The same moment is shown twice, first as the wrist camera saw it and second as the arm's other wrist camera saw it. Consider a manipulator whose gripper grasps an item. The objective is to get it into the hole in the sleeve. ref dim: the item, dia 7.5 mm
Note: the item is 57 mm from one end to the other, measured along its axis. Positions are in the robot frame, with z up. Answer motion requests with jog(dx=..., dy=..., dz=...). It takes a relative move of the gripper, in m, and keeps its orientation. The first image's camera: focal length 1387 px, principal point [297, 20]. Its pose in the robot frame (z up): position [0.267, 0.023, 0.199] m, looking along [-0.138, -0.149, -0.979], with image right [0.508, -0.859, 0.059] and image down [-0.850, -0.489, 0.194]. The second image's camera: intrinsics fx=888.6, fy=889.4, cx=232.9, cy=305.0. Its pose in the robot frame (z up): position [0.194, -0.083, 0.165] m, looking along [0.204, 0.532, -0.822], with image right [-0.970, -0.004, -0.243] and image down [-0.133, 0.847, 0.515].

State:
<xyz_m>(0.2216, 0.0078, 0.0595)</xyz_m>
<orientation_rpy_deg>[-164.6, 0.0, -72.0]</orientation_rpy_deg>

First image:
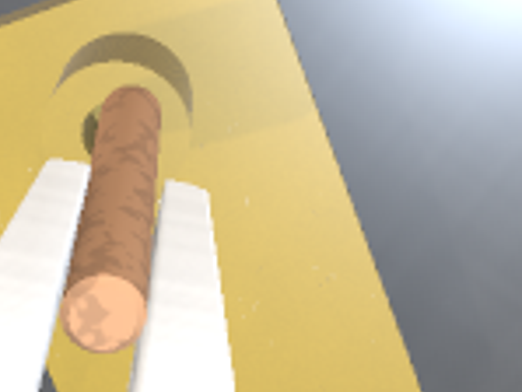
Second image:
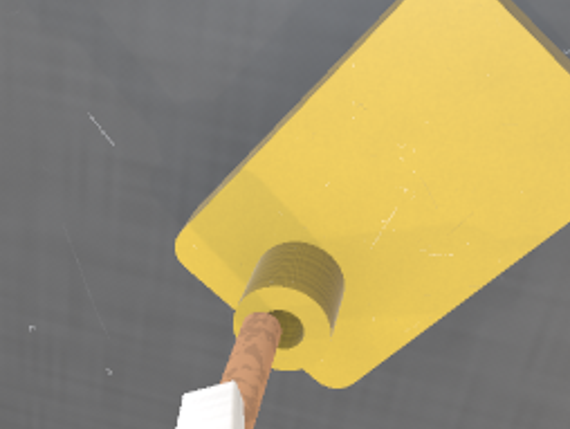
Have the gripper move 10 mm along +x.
jog(dx=0.0100, dy=0.0000, dz=0.0000)

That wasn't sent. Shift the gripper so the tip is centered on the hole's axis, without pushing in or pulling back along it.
jog(dx=-0.0036, dy=0.0003, dz=0.0000)
